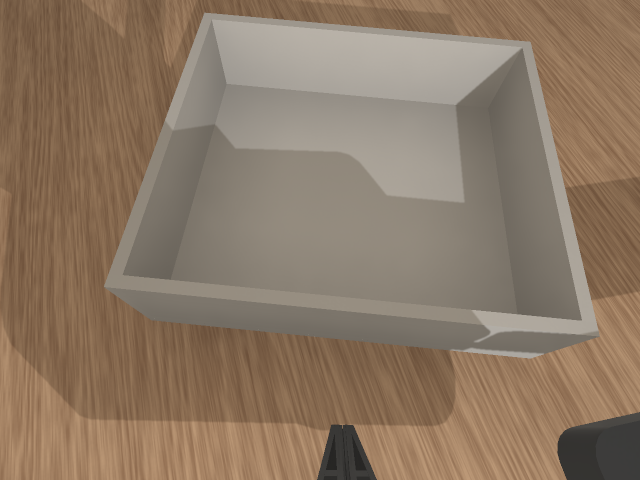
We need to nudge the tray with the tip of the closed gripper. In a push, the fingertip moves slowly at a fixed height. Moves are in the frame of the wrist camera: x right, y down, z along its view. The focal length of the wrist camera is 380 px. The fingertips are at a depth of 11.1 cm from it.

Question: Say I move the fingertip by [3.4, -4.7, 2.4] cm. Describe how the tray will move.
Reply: It slides, and turns counterclockwise by about 15° (seen from above).

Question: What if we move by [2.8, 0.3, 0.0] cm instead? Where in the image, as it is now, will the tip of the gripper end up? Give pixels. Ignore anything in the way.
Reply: [436, 456]

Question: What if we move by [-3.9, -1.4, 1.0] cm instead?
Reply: [215, 386]
